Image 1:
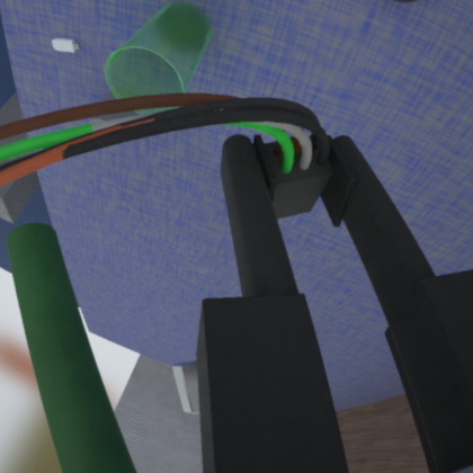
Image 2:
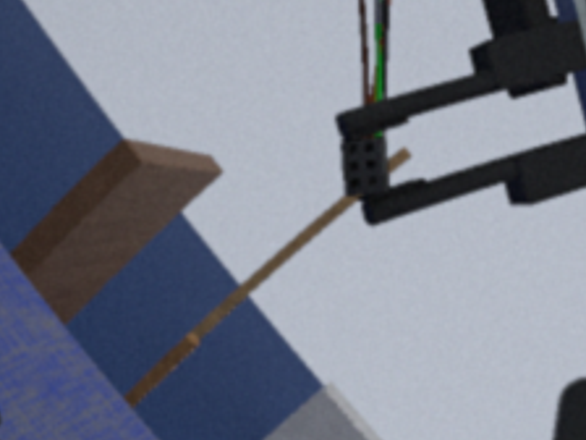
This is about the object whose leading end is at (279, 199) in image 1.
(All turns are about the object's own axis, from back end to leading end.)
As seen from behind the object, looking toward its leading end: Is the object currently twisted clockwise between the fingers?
No

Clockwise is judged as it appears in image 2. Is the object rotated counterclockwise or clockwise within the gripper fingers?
Clockwise

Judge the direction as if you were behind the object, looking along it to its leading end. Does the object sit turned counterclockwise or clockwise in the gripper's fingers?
Counterclockwise
